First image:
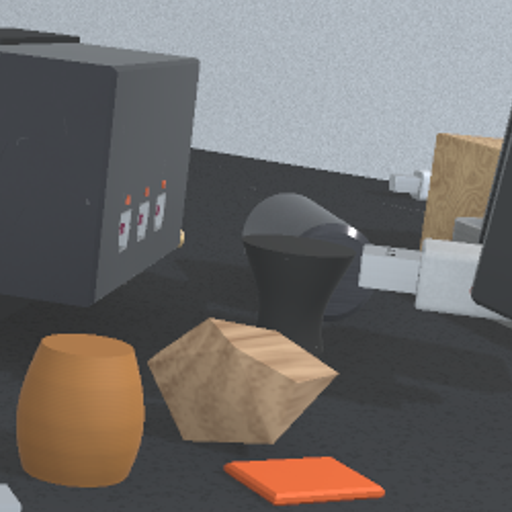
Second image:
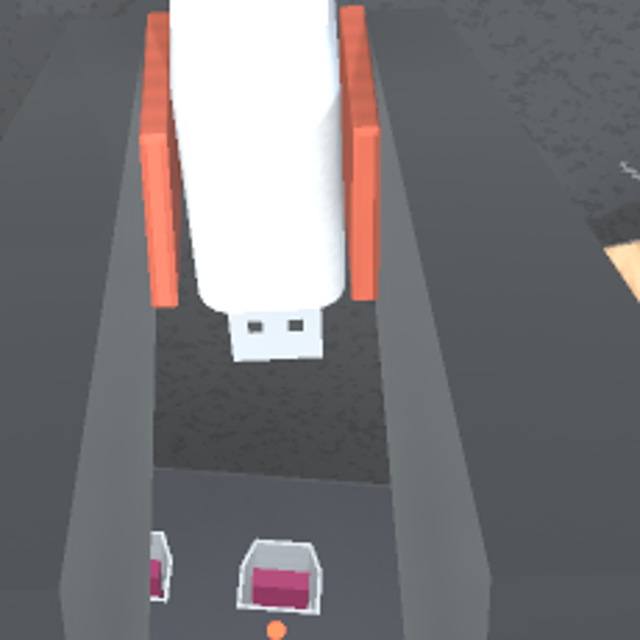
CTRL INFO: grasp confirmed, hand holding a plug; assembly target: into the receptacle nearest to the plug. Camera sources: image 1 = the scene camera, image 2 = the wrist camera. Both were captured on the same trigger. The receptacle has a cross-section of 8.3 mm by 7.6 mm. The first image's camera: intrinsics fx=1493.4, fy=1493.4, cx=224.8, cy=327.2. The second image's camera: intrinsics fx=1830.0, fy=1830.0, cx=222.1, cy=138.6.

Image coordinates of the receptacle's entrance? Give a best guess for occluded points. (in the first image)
(124, 231)

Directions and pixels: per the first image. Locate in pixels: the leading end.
(361, 265)

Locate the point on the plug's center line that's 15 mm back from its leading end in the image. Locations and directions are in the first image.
(433, 275)

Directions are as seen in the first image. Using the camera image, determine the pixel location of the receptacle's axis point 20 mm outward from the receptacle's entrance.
(216, 244)

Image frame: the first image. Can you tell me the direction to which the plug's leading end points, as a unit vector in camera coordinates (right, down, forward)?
[-0.99, -0.13, 0.10]

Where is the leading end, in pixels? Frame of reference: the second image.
(277, 326)

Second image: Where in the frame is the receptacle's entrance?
(280, 575)

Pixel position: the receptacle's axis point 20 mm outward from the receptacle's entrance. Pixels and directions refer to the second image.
(282, 490)

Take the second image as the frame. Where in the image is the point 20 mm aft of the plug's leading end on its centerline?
(266, 194)

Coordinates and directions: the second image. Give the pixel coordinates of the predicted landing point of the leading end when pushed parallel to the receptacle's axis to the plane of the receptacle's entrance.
(273, 574)

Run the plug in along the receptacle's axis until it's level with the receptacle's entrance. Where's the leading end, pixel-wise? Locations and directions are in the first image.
(125, 231)

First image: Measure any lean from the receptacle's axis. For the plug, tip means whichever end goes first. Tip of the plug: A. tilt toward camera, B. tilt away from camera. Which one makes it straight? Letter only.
B

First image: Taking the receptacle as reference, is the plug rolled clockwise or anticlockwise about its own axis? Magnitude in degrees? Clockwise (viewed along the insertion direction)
anticlockwise, 6°

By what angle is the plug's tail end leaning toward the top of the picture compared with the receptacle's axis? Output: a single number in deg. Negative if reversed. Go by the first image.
1

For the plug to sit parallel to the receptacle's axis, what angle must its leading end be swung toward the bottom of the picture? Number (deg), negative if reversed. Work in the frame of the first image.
-1

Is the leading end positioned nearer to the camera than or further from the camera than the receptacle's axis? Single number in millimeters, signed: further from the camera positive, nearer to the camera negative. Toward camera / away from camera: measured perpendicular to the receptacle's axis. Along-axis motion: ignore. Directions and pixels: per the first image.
1

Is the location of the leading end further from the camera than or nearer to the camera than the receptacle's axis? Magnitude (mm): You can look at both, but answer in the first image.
further, 1 mm

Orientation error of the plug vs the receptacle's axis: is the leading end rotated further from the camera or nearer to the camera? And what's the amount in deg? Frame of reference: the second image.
further, 1°
